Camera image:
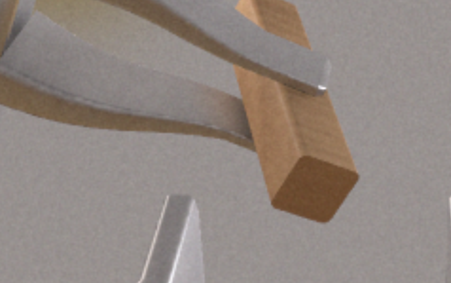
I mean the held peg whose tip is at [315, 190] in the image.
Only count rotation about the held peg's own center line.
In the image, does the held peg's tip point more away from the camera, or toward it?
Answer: toward
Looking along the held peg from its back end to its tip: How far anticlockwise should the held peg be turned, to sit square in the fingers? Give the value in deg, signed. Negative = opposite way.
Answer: -9
